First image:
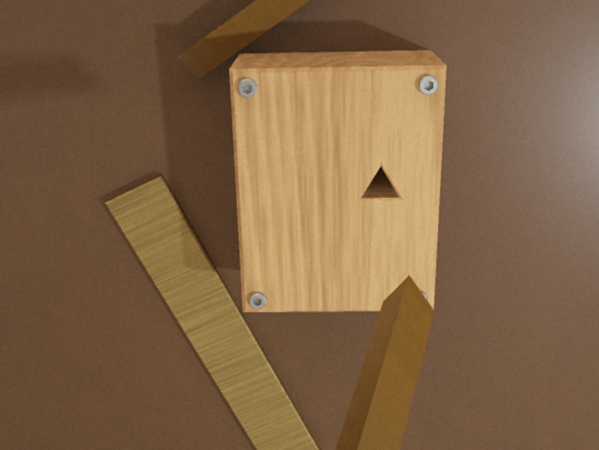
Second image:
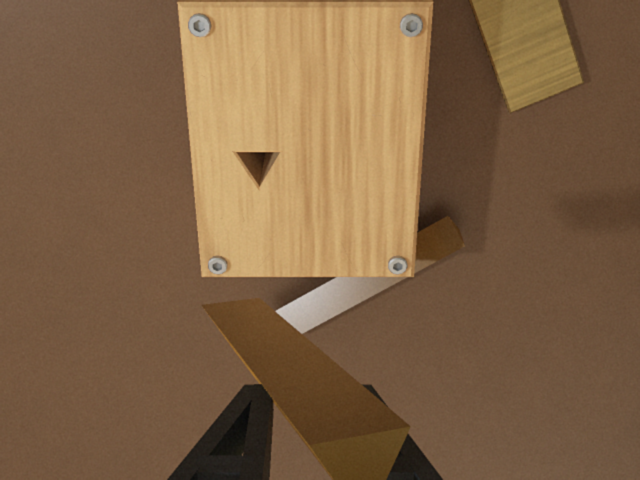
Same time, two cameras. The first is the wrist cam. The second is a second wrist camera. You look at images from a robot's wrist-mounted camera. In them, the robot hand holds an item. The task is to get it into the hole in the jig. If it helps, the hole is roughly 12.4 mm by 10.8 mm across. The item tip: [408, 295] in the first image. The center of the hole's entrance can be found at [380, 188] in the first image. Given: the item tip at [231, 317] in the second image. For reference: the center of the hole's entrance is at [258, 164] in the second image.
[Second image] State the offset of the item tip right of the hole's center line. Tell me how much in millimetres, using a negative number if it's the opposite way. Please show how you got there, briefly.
Leading end at [231, 317], hole at [258, 164]
Gap along the axis ≈ 75.3 mm
Pushed straight in, it lands at [258, 164]
Its miss has a component of 0.1 px left
Scale that way ≈ 3.55 px/mm
Offset = 0.1 / 3.55 = 0.0 mm
So: 0.0

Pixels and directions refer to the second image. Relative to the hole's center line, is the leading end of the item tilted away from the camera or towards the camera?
Away

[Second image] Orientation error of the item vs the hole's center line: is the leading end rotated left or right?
Left
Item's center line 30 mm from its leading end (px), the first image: [376, 408]
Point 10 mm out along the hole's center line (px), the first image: [383, 198]
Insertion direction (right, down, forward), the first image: [0.02, -0.36, 0.93]
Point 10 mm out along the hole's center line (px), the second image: [256, 179]
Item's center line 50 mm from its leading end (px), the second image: [303, 398]
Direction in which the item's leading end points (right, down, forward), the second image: [-0.30, -0.12, 0.95]
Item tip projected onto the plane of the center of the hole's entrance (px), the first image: [380, 188]

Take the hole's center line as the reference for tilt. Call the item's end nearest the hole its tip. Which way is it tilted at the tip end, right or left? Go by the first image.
right

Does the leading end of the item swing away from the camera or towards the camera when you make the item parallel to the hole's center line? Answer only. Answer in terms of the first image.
Away

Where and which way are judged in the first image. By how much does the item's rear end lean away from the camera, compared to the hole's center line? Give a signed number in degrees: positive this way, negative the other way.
17
